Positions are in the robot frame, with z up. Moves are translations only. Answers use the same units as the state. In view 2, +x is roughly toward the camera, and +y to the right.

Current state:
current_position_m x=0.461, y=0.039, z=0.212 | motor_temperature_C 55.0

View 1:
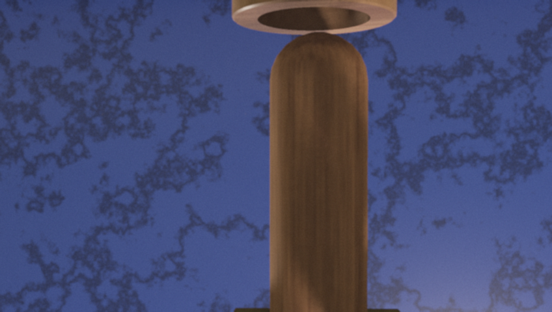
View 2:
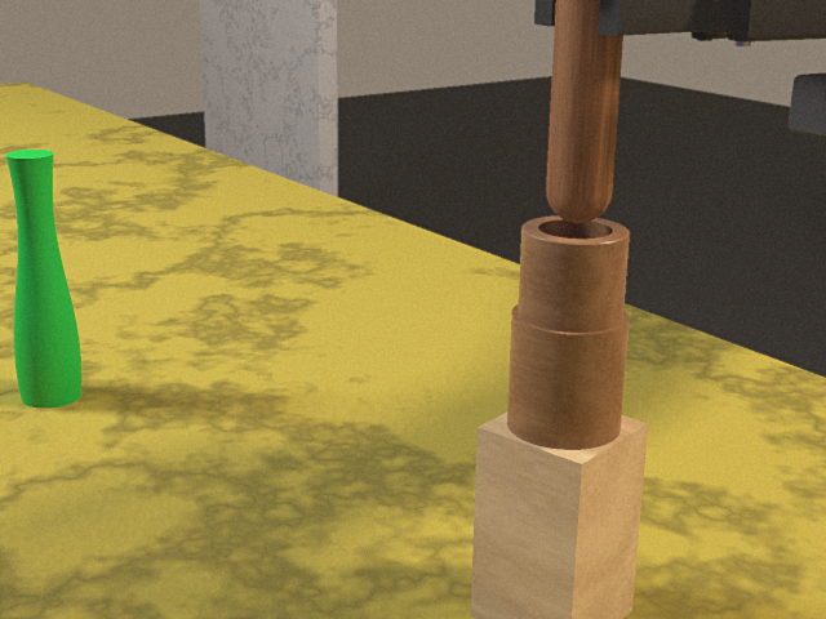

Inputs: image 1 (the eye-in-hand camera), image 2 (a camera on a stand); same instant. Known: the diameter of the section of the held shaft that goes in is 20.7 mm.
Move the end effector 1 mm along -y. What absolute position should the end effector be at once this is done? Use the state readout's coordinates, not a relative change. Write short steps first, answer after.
Now at x=0.461, y=0.039, z=0.212
Move by x=0.000, y=-0.001, z=0.000
x: 0.461 + 0.000 = 0.461
y: 0.039 - 0.001 = 0.038
z: 0.212 + 0.000 = 0.212
Answer: x=0.461, y=0.038, z=0.212
